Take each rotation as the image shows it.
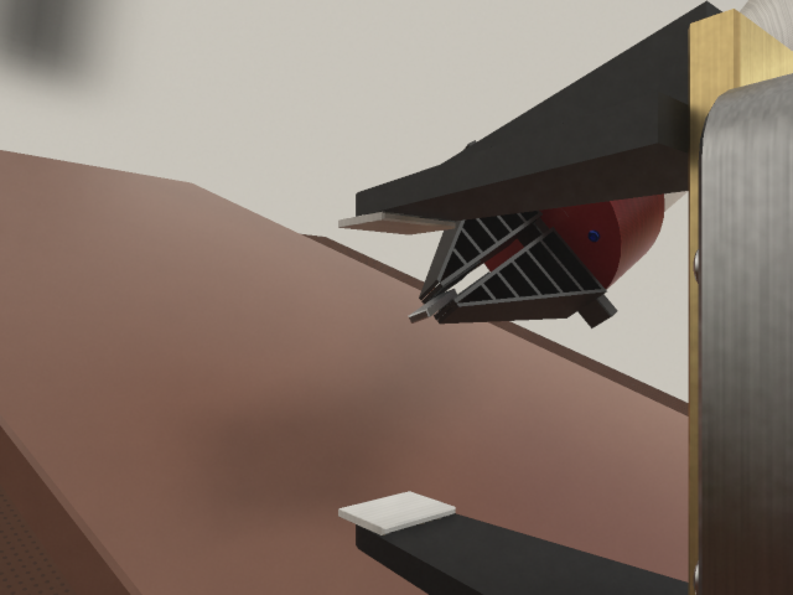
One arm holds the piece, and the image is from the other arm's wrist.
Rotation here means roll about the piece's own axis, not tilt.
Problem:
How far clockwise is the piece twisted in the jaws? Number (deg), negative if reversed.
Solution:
18
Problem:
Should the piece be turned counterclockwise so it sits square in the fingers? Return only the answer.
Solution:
Yes
